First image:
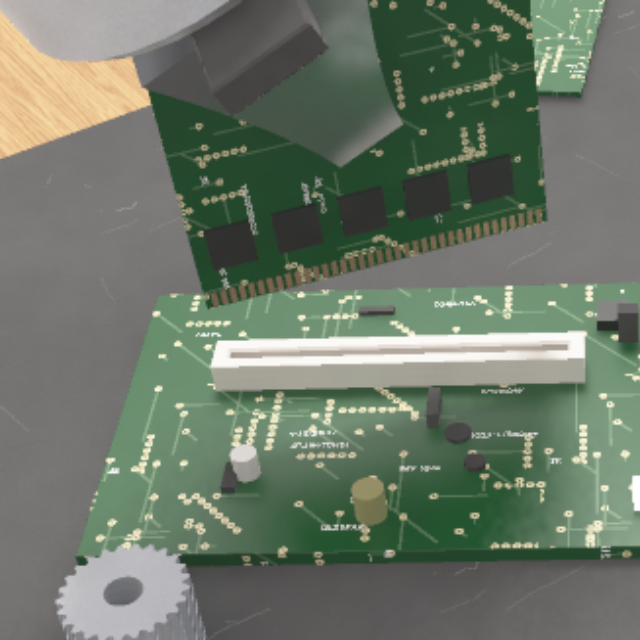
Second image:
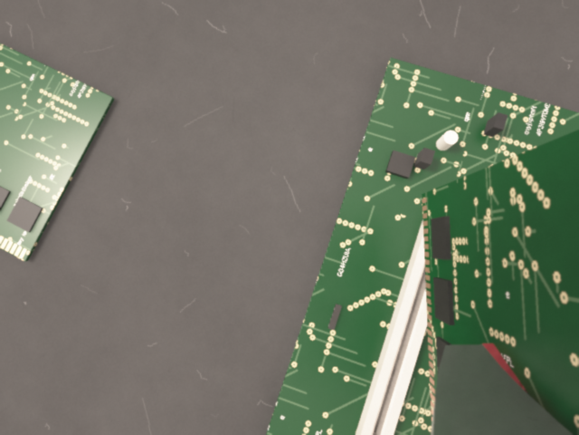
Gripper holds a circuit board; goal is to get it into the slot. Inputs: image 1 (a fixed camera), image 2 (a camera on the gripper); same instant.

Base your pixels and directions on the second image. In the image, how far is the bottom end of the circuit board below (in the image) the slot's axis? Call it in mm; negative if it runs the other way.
1.2

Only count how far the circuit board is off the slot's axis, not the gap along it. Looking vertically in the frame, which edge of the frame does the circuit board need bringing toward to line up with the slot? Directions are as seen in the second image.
The top edge

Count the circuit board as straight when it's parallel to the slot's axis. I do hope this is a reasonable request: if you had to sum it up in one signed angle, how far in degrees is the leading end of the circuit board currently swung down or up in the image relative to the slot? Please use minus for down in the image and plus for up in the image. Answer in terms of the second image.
+2°

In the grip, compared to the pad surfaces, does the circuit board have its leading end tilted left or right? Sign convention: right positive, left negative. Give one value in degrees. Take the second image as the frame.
0

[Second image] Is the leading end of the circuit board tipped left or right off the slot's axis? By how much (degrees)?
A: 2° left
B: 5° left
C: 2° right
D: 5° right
A

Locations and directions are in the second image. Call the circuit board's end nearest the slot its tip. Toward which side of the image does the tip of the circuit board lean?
Left

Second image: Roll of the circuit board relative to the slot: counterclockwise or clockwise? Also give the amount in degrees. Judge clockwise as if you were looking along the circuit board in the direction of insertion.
20° counterclockwise

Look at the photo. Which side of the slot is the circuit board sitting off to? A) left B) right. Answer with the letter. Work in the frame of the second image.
A

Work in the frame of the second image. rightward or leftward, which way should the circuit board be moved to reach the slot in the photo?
rightward
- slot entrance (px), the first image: (398,349)
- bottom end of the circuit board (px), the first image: (380,262)
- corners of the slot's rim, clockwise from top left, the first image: (234,350), (564,342), (563,348), (233,356)
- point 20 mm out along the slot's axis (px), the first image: (388,277)
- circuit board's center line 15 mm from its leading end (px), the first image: (370,205)
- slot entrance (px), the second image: (412,320)
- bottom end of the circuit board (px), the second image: (430,339)
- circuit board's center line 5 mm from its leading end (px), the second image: (437,343)
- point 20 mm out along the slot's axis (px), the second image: (430,331)
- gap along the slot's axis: 23.5 mm
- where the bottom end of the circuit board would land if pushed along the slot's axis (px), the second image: (409,324)
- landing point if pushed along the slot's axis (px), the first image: (391,348)
